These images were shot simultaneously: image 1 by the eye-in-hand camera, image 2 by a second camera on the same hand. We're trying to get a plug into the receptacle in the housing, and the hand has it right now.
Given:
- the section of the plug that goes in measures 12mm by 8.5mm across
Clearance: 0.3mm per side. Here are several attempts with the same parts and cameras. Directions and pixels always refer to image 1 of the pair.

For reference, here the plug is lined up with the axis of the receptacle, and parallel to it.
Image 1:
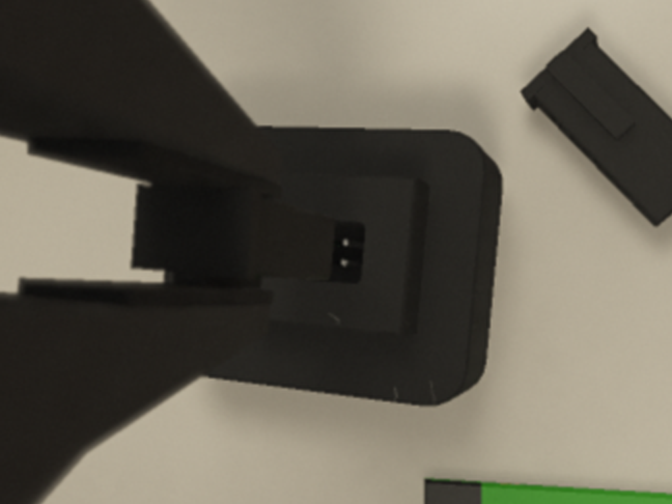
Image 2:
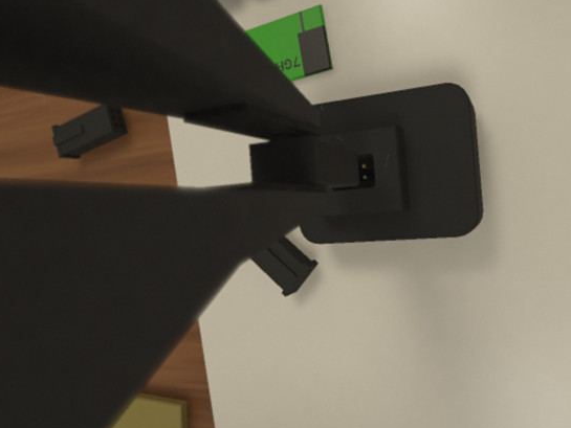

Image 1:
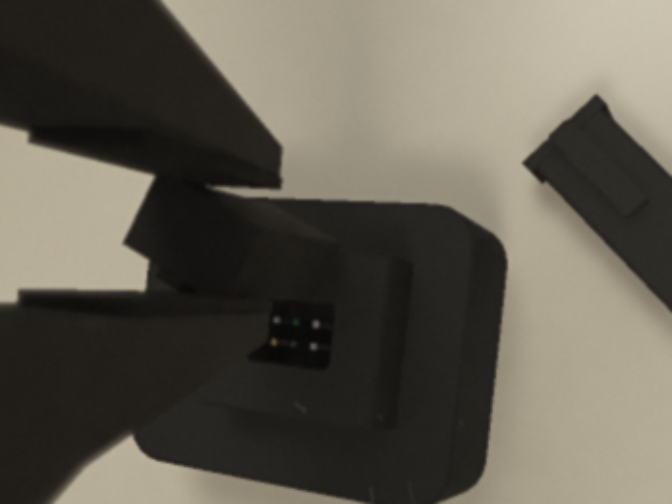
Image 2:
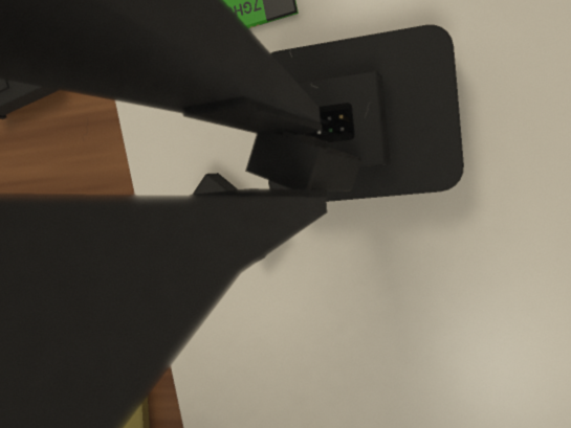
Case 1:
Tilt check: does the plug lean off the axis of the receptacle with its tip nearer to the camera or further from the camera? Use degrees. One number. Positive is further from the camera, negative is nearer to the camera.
6.6

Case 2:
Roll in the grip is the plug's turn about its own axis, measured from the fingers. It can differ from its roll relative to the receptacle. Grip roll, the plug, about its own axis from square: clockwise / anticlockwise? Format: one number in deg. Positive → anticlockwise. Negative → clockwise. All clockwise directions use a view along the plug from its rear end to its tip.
-24.4

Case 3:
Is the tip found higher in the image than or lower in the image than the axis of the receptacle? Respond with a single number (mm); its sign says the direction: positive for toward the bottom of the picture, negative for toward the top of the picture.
-10.8
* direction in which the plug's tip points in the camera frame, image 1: [0.36, -0.02, 0.93]

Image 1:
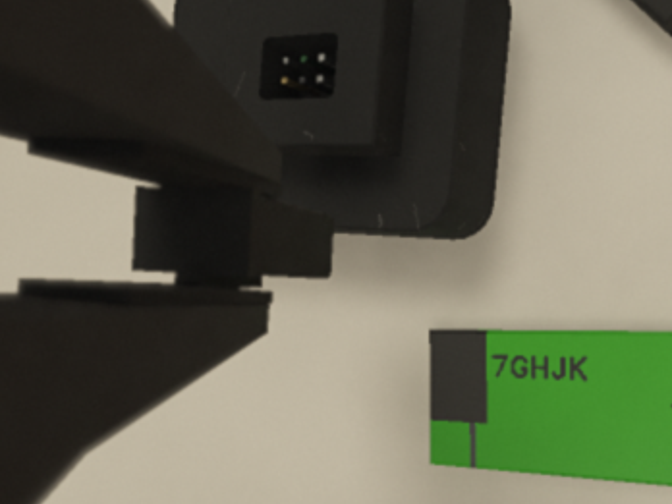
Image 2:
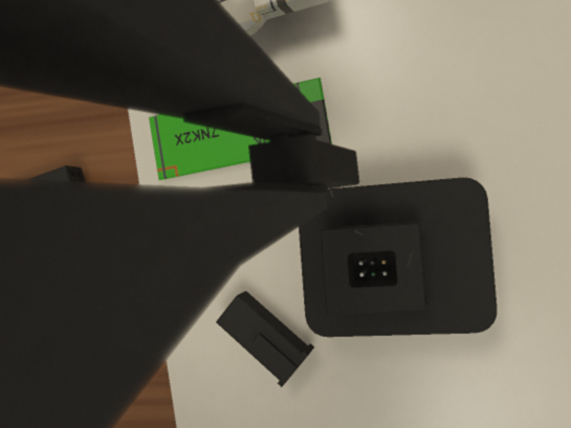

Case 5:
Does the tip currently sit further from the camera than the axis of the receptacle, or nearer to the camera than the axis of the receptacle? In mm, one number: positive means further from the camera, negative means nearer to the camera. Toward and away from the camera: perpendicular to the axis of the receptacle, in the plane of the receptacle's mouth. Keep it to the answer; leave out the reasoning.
-11.8

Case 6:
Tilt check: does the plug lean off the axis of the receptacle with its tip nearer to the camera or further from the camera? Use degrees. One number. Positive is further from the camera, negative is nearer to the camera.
9.8

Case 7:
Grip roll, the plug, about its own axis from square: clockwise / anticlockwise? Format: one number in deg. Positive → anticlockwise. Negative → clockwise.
1.8

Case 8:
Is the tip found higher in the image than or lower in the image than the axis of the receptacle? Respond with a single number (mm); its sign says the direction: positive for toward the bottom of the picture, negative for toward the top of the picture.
23.7
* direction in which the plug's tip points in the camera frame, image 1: [0.36, -0.02, 0.93]

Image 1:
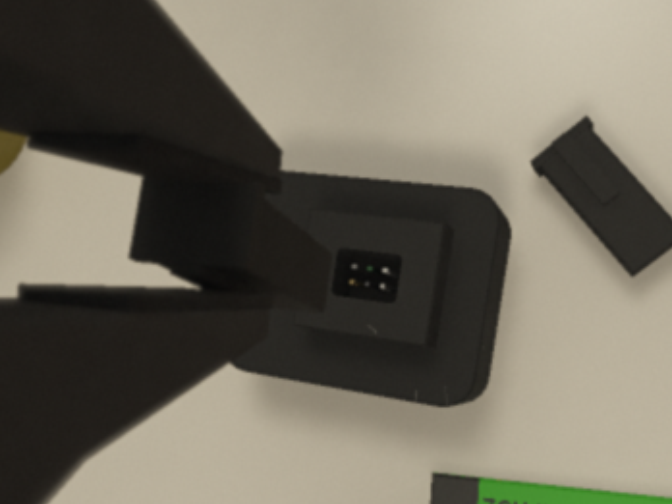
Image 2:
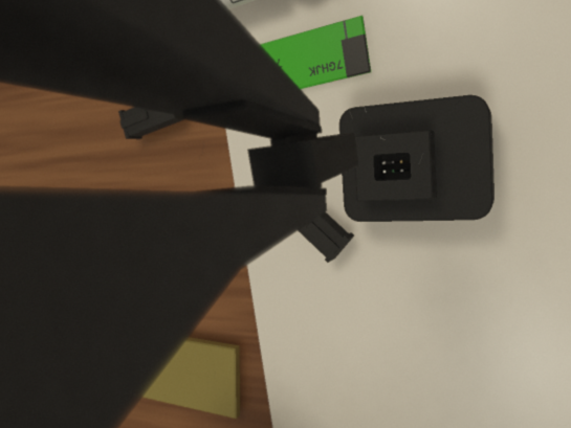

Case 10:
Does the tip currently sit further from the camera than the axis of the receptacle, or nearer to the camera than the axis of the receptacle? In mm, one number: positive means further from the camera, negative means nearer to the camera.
-3.8

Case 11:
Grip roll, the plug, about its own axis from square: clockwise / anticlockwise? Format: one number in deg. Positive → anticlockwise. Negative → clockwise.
0.0

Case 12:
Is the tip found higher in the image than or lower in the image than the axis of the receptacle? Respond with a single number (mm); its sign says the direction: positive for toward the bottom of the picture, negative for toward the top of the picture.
4.3
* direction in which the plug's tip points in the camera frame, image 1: [0.33, 0.16, 0.93]

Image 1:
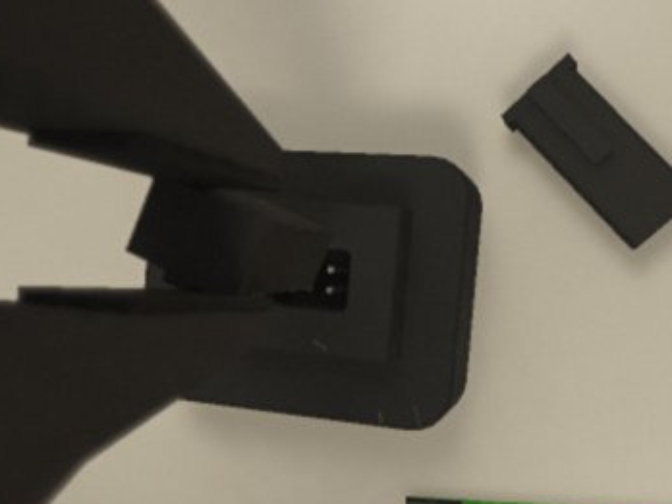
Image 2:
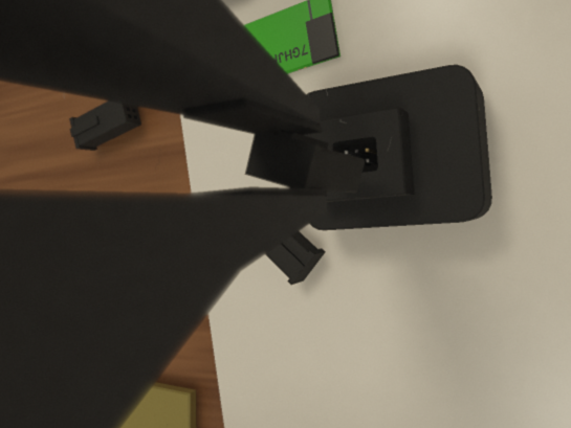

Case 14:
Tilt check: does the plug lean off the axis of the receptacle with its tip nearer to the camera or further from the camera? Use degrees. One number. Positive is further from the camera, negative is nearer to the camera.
-0.1

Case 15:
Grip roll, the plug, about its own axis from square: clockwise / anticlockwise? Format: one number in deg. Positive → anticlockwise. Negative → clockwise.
-19.7

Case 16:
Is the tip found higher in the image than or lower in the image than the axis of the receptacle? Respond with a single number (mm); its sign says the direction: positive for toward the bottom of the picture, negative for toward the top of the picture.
-4.6
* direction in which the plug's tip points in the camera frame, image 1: [0.31, -0.05, 0.95]

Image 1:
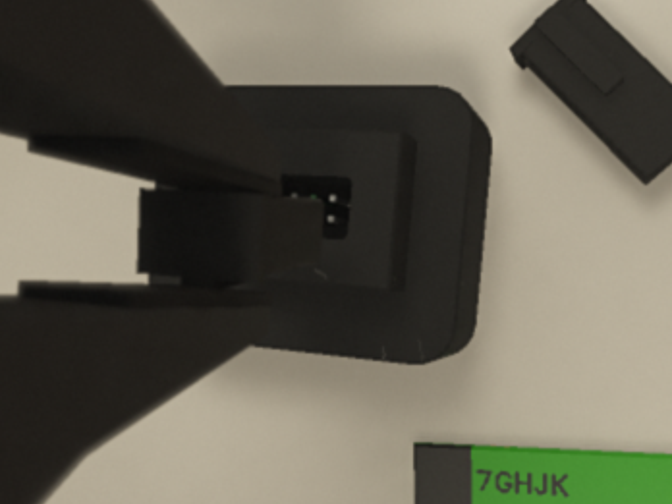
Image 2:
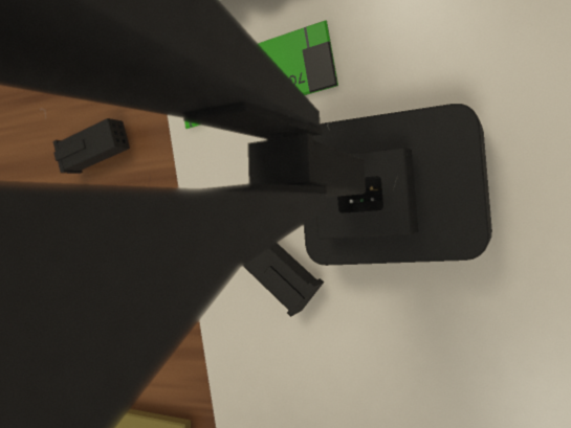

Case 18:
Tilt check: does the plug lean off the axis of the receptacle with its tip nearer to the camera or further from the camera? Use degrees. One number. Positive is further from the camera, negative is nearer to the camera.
5.9

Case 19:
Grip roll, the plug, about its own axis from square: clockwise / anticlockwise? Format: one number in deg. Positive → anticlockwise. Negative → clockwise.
0.2

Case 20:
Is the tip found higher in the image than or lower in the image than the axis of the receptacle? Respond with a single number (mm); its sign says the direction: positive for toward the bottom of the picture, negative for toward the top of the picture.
4.0
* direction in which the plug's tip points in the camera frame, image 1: [0.28, -0.12, 0.95]
